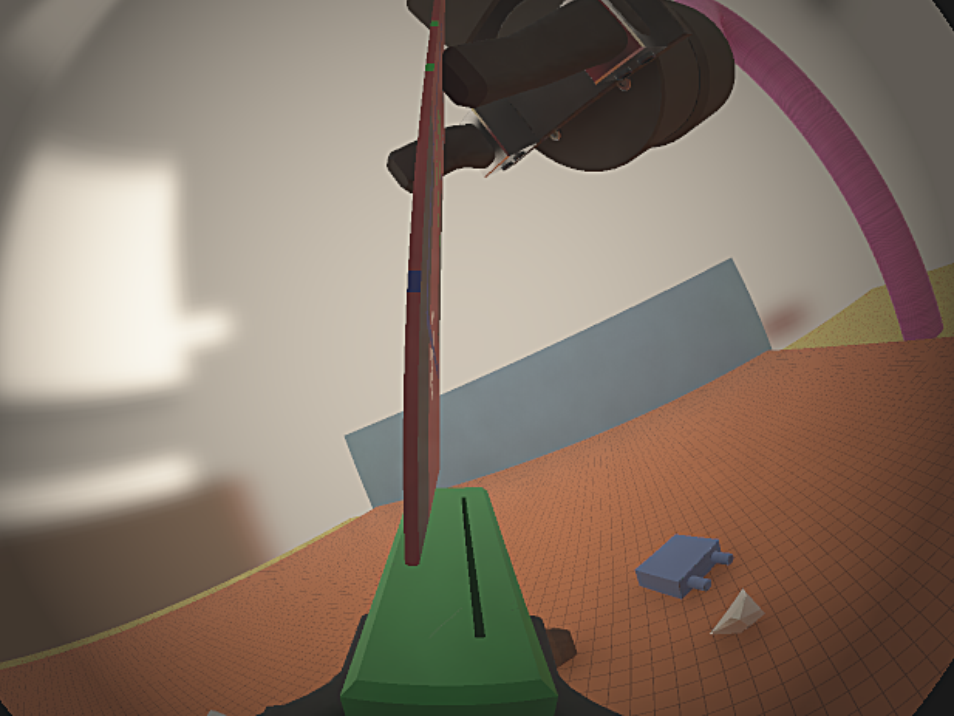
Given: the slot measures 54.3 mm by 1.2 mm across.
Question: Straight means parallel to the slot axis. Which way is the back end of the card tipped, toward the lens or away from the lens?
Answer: Away from the lens

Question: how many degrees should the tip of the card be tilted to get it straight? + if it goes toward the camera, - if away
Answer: -8°

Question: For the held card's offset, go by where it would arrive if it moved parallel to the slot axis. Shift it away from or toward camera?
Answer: Away

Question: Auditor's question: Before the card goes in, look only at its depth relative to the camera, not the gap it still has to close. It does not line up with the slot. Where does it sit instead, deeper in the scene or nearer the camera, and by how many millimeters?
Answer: Nearer the camera, 15 mm

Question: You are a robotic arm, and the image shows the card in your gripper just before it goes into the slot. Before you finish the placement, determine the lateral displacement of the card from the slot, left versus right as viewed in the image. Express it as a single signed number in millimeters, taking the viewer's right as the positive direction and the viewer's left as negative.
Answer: -6 mm

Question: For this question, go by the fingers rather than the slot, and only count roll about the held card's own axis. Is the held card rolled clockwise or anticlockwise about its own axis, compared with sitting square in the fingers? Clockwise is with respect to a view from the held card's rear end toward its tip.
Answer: clockwise

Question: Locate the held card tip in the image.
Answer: (431, 493)

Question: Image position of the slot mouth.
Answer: (468, 543)

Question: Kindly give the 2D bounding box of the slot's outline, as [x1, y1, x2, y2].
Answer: [461, 498, 484, 632]

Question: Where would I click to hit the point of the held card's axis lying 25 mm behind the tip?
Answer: (432, 312)

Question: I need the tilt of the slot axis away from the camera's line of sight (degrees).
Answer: 64 degrees

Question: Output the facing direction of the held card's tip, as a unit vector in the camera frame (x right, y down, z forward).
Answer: [0.00, 0.97, -0.23]

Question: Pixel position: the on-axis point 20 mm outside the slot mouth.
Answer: (468, 438)

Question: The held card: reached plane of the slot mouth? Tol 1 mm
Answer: no

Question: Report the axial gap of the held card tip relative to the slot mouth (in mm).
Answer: 15 mm

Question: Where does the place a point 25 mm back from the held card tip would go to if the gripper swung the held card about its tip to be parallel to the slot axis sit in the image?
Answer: (430, 306)

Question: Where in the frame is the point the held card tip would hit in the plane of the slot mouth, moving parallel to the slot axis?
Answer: (434, 586)

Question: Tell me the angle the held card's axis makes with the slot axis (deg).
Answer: 8 degrees
